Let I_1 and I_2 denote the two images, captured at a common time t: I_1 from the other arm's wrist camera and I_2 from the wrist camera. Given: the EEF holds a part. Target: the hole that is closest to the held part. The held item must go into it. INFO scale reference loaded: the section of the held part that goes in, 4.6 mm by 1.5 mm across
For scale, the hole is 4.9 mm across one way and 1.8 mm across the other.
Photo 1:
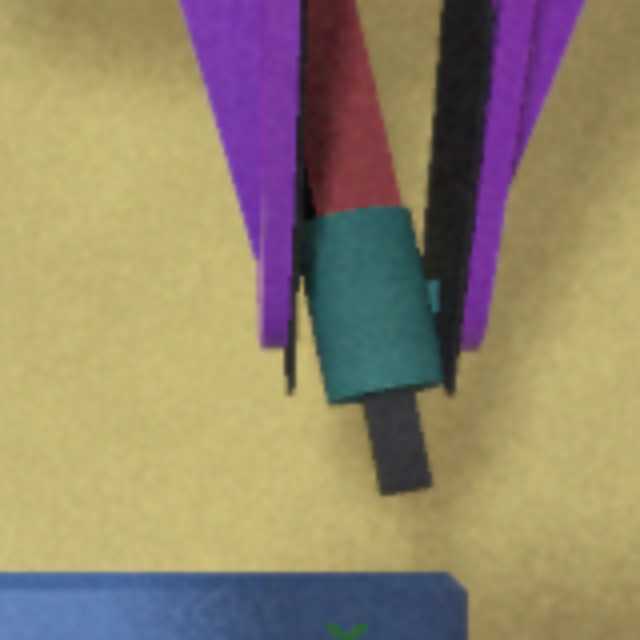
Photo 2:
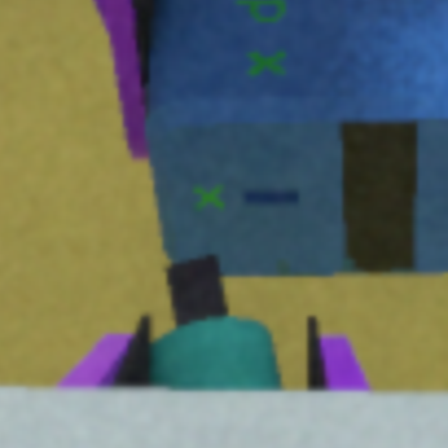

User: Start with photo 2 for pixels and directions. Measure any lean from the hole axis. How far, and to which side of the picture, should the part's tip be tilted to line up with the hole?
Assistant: 11° to the right

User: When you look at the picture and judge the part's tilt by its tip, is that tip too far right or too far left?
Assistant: The tip is too far left.

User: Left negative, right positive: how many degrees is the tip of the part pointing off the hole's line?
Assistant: -11°

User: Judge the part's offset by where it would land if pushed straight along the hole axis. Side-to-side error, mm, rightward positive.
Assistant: -7 mm

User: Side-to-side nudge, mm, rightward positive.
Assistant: 7 mm

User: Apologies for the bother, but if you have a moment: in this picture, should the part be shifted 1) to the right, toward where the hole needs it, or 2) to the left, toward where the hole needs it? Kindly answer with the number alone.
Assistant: 1
